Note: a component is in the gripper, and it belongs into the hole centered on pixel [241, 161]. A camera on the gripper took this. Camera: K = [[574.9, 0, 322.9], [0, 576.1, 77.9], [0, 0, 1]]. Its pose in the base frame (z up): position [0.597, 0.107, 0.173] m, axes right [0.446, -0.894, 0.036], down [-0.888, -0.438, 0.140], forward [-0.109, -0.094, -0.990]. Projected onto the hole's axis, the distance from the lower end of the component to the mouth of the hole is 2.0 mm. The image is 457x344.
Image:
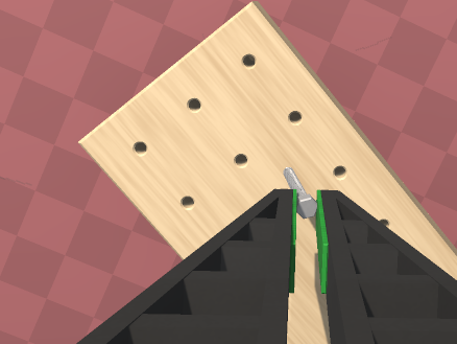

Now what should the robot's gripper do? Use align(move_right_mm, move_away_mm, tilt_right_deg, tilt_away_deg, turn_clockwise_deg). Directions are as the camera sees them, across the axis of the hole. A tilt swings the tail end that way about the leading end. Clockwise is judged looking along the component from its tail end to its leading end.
align(-13.1, 0.3, -11, 1, 0)
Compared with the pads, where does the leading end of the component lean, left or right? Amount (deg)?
11° left
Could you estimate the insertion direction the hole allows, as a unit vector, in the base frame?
[0.00, 0.00, -1.00]
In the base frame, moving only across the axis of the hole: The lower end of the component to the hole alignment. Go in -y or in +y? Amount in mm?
13 mm +y
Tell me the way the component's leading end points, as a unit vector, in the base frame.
[-0.06, 0.19, -0.98]
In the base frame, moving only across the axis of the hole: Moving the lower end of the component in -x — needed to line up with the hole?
Yes
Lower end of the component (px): (288, 172)
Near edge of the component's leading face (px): (289, 166)
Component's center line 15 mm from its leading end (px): (298, 192)
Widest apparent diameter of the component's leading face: 11 px
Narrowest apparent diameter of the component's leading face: 10 px
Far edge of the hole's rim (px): (240, 166)
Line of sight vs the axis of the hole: 17°
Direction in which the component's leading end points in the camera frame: [-0.23, -0.17, 0.96]
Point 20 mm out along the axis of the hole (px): (232, 184)
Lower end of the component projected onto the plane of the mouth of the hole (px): (288, 169)
